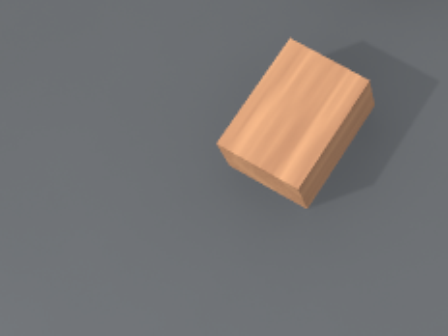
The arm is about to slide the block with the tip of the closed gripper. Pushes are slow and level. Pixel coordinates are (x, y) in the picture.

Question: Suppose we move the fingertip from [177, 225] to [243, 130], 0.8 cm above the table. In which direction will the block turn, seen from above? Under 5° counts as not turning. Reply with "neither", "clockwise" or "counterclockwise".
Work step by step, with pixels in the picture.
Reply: In the picture, it goes mostly up.
The center of mass is at [298, 123].
The push's line passes left of the center of mass.
Pushing up, left of the center of mass, turns it clockwise.
Answer: clockwise
